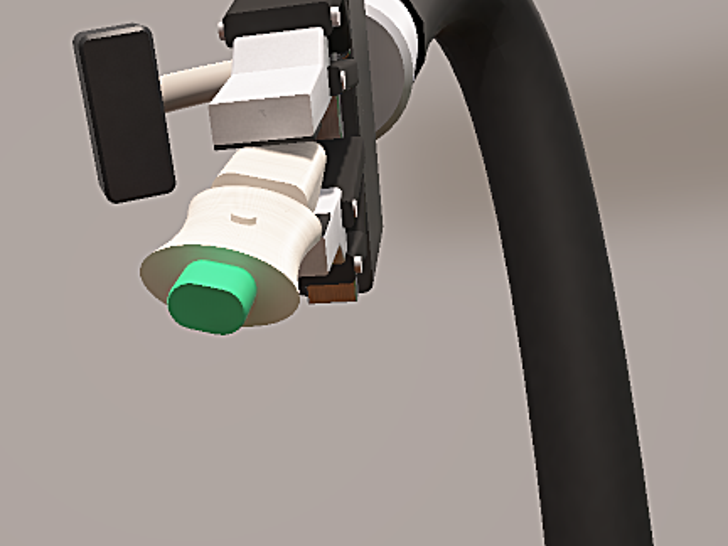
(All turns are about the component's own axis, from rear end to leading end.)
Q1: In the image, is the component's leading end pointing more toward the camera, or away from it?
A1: toward
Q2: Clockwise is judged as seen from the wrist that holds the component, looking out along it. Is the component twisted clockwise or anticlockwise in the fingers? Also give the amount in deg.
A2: anticlockwise, 16 degrees
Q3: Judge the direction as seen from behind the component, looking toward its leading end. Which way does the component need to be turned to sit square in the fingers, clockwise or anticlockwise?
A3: clockwise
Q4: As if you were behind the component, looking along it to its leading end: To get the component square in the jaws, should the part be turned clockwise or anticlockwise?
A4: clockwise
